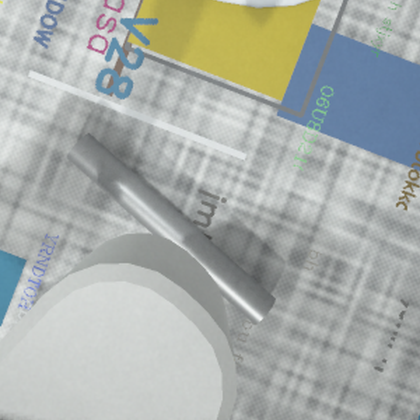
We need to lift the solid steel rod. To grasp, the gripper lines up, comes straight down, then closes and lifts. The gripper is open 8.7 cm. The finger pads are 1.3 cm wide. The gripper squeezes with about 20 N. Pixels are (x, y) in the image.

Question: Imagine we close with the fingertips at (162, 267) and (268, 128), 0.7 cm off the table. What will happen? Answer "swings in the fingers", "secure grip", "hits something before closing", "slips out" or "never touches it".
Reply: secure grip
